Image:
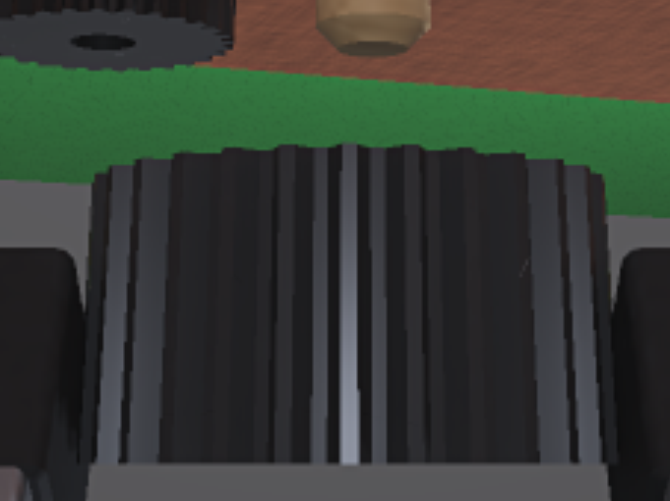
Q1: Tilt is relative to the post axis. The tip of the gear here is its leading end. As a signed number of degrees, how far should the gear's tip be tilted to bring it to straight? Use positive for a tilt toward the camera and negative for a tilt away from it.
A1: -2°

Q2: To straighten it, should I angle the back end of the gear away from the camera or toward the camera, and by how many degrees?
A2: Toward the camera, 2 degrees

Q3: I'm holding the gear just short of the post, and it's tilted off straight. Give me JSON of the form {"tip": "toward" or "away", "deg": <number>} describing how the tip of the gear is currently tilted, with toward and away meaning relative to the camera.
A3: {"tip": "toward", "deg": 2}

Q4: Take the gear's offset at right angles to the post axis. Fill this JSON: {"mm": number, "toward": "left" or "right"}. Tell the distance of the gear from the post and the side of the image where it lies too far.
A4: {"mm": 2, "toward": "left"}

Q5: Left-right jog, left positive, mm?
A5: -2 mm
